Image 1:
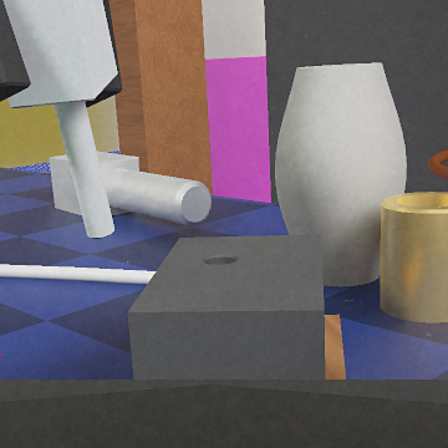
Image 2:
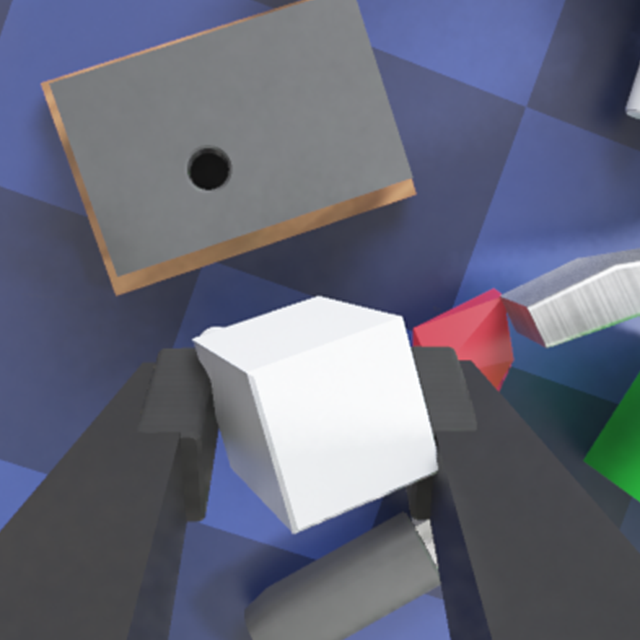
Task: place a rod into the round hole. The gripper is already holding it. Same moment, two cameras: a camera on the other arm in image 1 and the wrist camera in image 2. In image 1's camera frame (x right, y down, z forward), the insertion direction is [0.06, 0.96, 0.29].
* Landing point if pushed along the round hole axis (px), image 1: (103,252)

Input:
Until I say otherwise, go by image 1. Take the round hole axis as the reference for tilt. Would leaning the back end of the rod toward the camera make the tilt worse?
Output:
Yes

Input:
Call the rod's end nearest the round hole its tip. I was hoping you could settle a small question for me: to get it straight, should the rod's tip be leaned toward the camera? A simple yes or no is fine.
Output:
Yes
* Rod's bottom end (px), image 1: (101,233)
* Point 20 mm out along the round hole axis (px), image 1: (215,166)
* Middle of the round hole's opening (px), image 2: (208,169)
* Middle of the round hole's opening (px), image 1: (220,259)
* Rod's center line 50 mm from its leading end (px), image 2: (318,406)

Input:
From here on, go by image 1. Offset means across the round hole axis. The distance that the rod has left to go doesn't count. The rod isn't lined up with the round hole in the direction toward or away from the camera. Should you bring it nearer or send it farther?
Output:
Nearer

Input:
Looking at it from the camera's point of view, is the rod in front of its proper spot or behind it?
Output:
behind

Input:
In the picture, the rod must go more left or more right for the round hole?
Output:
More right

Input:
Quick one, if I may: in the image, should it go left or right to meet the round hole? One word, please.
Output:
right
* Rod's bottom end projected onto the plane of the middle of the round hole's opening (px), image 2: (215,341)
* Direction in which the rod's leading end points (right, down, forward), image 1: [0.14, 0.86, 0.49]
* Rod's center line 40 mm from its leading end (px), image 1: (58,57)
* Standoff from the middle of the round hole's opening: 0.0045 m
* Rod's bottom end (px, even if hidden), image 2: (215,346)

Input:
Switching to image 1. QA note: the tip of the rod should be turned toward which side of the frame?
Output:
Left
